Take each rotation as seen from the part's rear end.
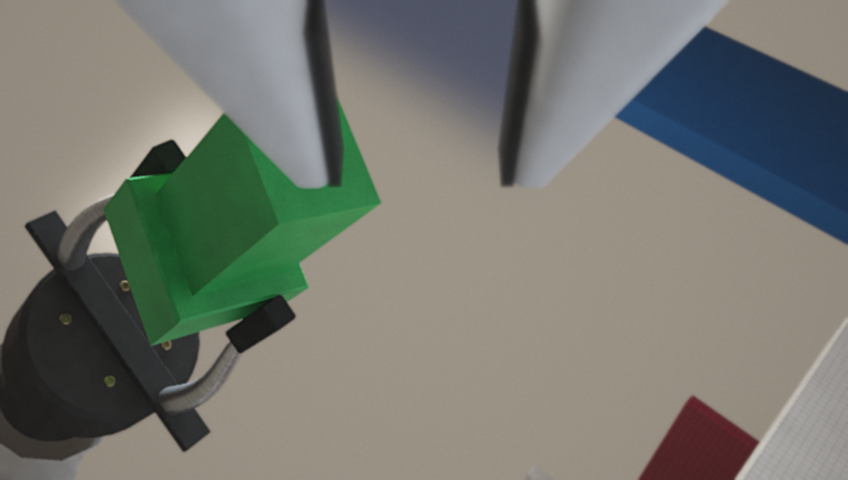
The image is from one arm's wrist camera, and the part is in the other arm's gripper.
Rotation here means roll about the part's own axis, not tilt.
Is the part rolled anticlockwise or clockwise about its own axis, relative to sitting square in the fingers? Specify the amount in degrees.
Anticlockwise, 16 degrees
